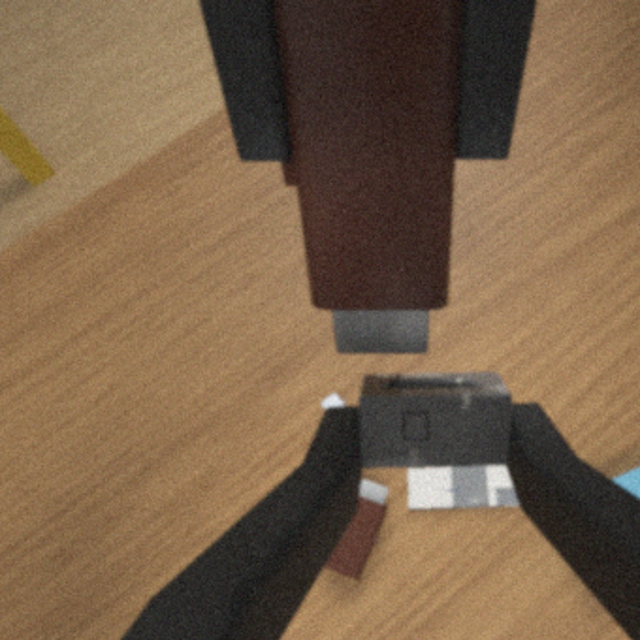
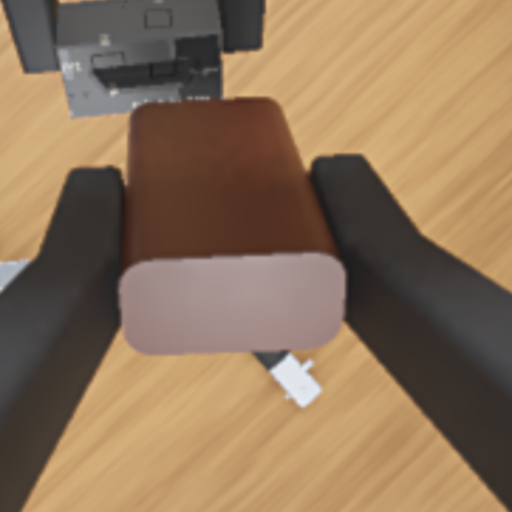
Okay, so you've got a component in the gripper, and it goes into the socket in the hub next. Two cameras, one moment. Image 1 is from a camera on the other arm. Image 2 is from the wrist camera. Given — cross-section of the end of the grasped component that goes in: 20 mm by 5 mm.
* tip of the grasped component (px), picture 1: (382, 348)
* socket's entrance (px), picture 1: (431, 383)
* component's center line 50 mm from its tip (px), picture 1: (372, 72)
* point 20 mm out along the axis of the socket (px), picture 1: (431, 287)
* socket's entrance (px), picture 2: (144, 77)
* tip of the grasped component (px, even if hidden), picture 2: (202, 111)
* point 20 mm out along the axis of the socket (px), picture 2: (148, 144)
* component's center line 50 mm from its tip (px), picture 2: (222, 243)
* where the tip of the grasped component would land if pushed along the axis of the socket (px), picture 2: (199, 89)
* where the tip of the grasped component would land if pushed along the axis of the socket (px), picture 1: (383, 378)

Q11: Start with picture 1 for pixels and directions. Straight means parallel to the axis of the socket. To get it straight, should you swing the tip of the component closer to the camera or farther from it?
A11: closer

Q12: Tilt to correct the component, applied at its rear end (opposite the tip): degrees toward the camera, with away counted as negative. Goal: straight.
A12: -16.8°

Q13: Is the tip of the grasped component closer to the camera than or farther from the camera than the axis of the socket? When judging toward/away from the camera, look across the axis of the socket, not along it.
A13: farther

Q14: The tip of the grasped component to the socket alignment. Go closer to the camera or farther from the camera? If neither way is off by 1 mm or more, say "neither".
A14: closer

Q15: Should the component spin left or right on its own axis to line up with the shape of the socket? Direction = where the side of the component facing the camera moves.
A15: right

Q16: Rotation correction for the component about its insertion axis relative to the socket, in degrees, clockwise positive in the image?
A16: -2.9

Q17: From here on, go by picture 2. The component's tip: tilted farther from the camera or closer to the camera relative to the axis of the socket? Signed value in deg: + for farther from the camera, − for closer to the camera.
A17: 16.8

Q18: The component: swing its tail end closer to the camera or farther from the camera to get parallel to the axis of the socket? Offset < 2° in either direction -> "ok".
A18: farther
